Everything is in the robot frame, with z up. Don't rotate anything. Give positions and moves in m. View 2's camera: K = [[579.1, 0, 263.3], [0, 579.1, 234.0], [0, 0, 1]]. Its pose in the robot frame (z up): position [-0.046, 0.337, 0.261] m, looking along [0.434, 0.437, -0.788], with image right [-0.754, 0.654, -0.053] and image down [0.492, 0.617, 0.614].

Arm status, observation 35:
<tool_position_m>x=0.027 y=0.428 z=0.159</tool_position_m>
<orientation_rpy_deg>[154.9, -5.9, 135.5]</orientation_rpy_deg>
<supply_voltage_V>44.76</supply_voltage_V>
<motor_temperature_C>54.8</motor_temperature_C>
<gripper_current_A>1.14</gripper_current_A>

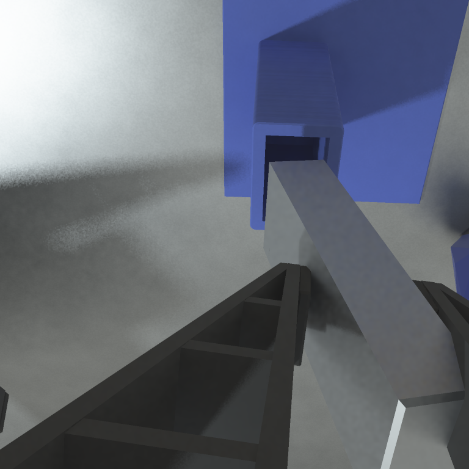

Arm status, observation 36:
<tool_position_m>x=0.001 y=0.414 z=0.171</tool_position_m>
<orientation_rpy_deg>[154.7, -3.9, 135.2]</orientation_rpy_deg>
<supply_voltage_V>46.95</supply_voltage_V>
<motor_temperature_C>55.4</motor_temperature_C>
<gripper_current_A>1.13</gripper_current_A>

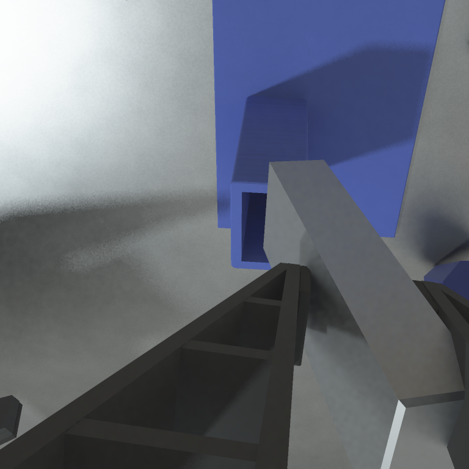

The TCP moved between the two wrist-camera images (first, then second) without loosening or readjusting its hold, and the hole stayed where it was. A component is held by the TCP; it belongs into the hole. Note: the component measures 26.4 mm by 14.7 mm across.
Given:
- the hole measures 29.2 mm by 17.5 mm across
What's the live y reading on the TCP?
0.414

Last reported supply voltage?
46.95 V

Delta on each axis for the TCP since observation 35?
x=-0.026 y=-0.014 z=0.012
